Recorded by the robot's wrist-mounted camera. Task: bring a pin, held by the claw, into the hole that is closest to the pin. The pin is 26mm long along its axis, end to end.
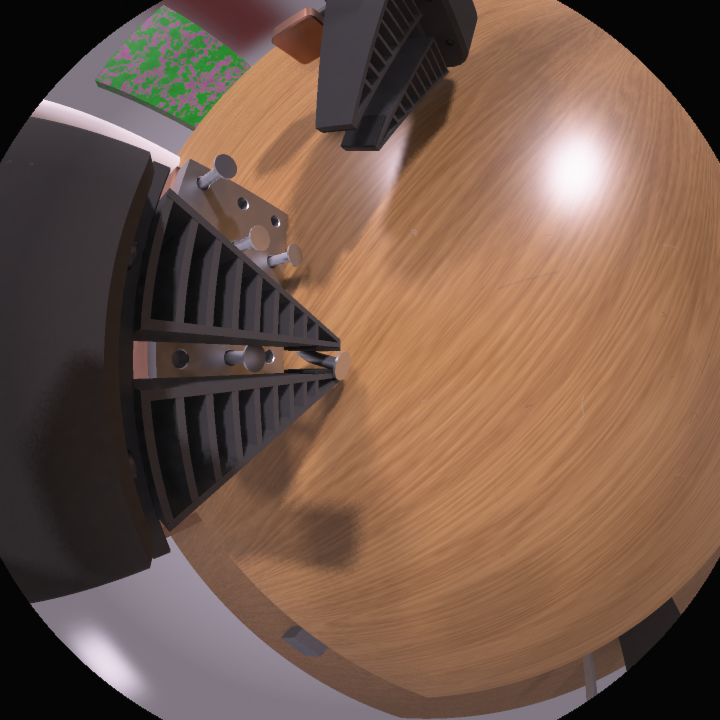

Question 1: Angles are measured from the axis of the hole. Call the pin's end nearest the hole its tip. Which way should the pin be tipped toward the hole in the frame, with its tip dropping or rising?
dropping

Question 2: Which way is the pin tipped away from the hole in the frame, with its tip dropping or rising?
rising

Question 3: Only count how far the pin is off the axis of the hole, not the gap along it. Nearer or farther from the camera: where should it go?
farther

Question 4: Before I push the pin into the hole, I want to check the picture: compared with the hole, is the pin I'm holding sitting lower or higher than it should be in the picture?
higher

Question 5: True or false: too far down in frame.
False

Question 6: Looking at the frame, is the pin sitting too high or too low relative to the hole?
Too high
